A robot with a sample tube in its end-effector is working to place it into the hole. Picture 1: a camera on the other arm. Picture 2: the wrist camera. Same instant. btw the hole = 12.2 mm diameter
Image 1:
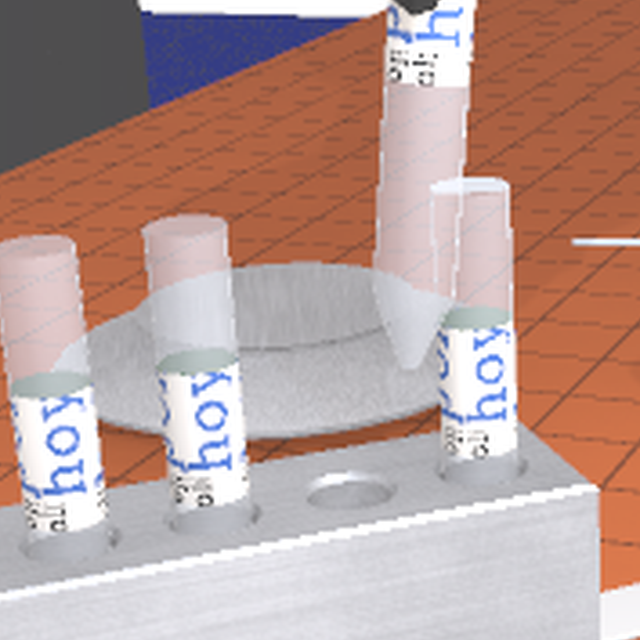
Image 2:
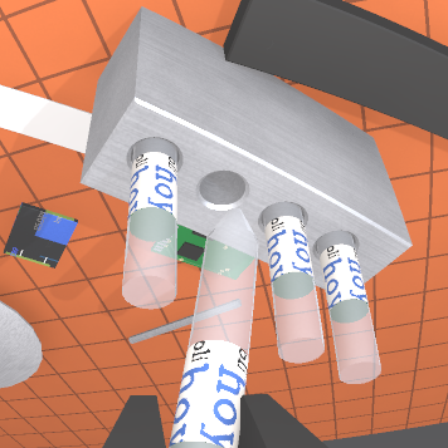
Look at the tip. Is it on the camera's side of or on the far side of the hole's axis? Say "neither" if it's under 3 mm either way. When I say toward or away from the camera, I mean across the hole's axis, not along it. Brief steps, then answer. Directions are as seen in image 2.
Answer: Image 2: tip at (235, 212), hole at (222, 190)
Image 1: tip at (409, 366), hole at (349, 491)
Let g be the gap along the axis, d the offset away from image 2's camera, and s the offset to the right in image 2
s ≈ 2.6 mm
In image 2 it looks 4.8 mm out along the axis: 0.67 g + 0.74 d - 0.01 s = 4.8
In image 1 it looks 9.3 mm across the axis (right is positive): -0.81 d - 0.58 s = 9.3
Solving: g = 21.9 mm, d = -13.3 mm
Answer: Camera's side
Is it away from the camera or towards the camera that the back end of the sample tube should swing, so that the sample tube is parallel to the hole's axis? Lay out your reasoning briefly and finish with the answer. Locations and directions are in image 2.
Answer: If it were straight, the sample tube would be seen about 44° from end-on
It's seen about 42° from end-on
Its back end leans 44 - 42 = 2° towards the camera, so its tip points away from the camera
Answer: Away
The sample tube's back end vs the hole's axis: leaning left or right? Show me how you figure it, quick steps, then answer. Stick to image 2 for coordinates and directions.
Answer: Tip at (235, 212)
50 mm back along its center line: (208, 416)
If it were straight, that would be at (249, 423)
The difference has a component of 40.7 px left
At about 5.96 px/mm, that's 40.7 / 5.96 = 6.8 mm
Its back end leans asin(6.8 / 50) = 8° that way, so its tip points right
Answer: Left
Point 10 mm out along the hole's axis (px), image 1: (345, 426)
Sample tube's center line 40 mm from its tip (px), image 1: (427, 65)
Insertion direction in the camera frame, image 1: [0.05, 0.92, 0.40]
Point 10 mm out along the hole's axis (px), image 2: (224, 217)
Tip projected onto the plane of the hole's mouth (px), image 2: (229, 150)
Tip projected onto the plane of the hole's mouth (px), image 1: (417, 513)
